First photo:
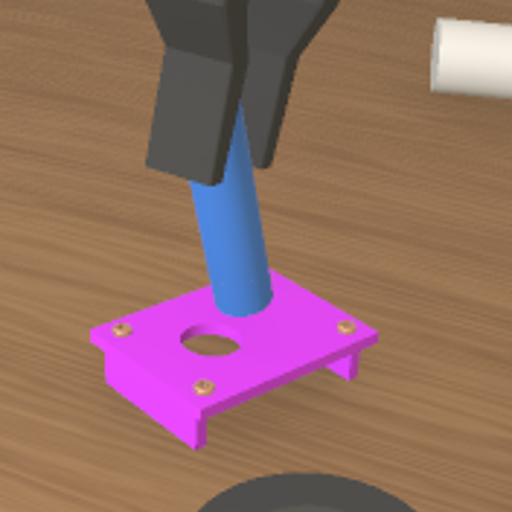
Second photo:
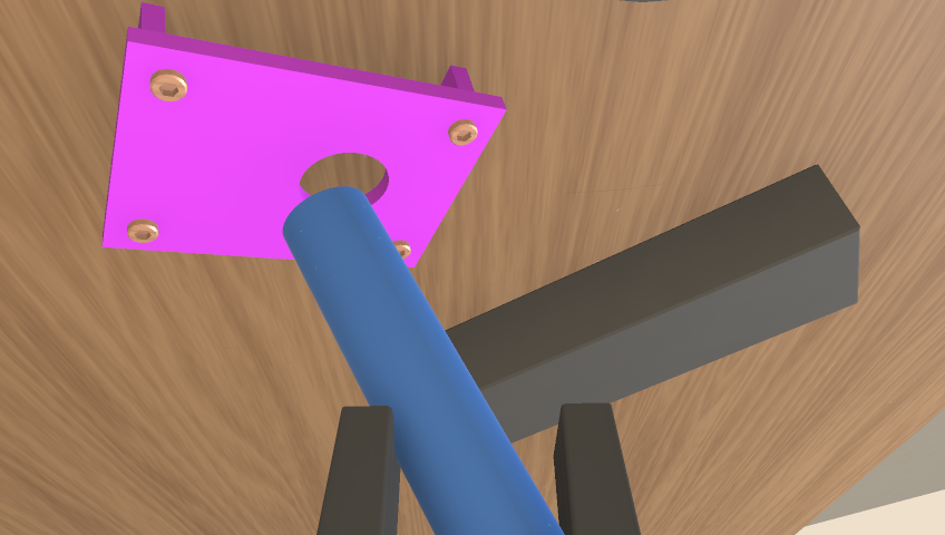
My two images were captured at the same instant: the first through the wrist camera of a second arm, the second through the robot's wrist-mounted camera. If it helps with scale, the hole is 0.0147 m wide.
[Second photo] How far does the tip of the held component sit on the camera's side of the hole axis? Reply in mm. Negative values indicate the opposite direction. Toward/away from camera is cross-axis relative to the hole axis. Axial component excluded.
5.8
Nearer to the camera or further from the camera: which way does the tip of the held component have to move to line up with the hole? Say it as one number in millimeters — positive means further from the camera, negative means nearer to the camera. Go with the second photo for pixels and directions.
5.8
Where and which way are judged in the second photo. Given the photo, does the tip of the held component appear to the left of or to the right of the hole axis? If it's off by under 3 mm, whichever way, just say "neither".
Left
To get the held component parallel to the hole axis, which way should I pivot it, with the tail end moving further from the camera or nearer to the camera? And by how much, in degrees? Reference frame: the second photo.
5° nearer
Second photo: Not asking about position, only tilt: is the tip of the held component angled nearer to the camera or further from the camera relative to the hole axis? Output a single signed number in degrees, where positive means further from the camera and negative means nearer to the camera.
-5
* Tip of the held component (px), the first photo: (243, 297)
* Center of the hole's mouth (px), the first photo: (211, 339)
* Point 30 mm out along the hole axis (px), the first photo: (216, 223)
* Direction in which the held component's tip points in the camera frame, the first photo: [0.15, 0.70, 0.70]
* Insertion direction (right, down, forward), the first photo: [-0.04, 0.83, 0.55]
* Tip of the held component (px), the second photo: (325, 218)
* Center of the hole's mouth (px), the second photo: (344, 184)
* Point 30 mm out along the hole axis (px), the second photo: (376, 339)
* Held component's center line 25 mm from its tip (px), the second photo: (400, 354)
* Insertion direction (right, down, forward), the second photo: [-0.24, -0.80, 0.56]
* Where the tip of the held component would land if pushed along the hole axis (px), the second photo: (316, 164)
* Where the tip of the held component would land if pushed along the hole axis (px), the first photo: (241, 338)
